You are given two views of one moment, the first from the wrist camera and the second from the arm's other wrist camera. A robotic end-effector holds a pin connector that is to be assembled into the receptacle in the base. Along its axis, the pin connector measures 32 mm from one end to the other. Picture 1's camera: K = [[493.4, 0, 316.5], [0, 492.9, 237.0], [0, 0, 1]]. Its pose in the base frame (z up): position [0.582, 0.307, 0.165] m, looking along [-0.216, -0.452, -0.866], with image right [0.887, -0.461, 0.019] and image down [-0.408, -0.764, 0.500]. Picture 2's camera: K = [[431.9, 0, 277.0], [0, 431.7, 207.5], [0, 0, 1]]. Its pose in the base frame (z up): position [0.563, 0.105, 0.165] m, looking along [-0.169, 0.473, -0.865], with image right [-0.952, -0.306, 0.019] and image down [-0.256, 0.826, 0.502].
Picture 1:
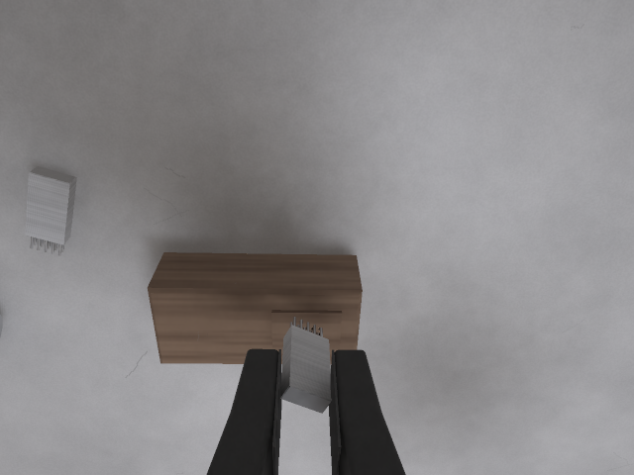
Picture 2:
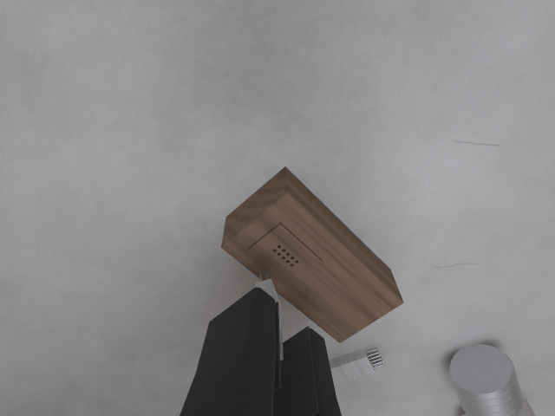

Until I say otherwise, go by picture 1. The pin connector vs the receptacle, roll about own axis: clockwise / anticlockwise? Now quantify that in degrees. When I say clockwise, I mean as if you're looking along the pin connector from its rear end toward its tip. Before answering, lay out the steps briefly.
Across its tip, its midline runs from [291, 319] to [320, 331]
Matched to the receptacle, that would run from [290, 325] to [322, 325]
So it's rolled about 27° clockwise
Final answer: 27 degrees clockwise

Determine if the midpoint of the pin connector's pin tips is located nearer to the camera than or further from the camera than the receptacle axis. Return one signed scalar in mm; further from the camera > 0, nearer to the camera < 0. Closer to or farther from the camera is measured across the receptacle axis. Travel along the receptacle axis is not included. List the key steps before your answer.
Picture 1: tip at [306, 325], receptacle at [306, 331]
Picture 2: tip at [268, 283], receptacle at [285, 256]
Let g be the gap along the axis, d the offset away from picture 1's camera, and s the offset to the right in picture 1
s ≈ -0.1 mm
In picture 1 it looks -2.0 mm out along the axis: 0.65 g + 0.76 d = -2.0
In picture 2 it looks 9.9 mm out along the axis: 0.6 g - 0.53 d - 0.61 s = 9.9
Solving: g = 8.0 mm, d = -9.5 mm
Final answer: -9.5

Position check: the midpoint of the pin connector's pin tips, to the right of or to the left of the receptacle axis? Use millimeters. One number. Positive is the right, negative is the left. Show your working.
Tip at [306, 325], receptacle at [306, 331]
Gap along the axis ≈ 8.1 mm
Pushed straight in, it lands at [306, 310]
Its miss has a component of 0.2 px to the left
Scale that way ≈ 2.77 px/mm
Offset = 0.2 / 2.77 = 0.1 mm
Final answer: -0.1

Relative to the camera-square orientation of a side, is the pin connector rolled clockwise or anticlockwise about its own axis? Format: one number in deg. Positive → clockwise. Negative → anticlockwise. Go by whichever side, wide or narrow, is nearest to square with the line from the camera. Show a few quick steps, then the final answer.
Across its tip, its midline runs from [291, 319] to [320, 331]
Square to the camera, that would run from [290, 325] to [322, 325]
So it's rolled about 28° clockwise
Final answer: 28

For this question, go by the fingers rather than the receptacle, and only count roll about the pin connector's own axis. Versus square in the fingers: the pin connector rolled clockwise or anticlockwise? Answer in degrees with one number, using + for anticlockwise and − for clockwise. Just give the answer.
-27
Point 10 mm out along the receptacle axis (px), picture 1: [306, 350]
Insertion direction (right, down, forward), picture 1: [-0.02, -0.50, 0.87]
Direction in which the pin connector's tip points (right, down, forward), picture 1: [-0.02, -0.50, 0.87]
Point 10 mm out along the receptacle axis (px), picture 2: [286, 272]
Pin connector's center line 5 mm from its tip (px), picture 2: [268, 291]
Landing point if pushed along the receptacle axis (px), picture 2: [268, 270]

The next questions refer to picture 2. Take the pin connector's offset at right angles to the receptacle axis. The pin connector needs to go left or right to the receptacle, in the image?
Right

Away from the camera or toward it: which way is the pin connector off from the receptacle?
away

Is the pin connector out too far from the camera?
Yes
